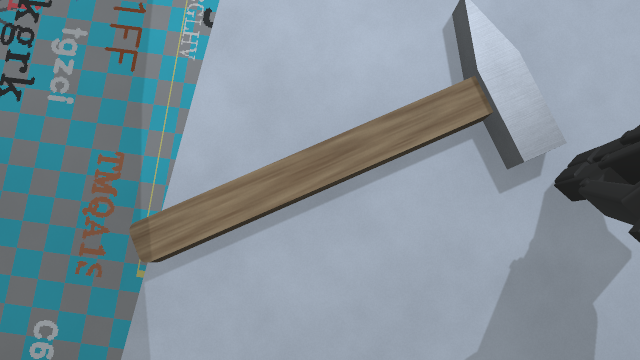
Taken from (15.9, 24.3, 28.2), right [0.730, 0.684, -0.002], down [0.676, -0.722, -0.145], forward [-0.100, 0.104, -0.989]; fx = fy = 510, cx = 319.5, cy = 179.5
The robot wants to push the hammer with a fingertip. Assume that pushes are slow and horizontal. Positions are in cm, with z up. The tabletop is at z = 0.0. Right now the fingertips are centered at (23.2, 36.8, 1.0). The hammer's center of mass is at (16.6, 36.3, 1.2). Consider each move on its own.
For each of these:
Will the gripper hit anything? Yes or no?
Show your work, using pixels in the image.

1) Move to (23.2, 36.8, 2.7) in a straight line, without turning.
Path of the gripper's tip: (577, 177) to (594, 172)
Height above the table: 1.0 cm to 2.7 cm
Nothing is in the way.
Answer: No

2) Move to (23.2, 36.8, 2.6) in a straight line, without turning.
Path of the gripper's tip: (577, 177) to (592, 173)
Height above the table: 1.0 cm to 2.6 cm
Nothing is in the way.
Answer: No
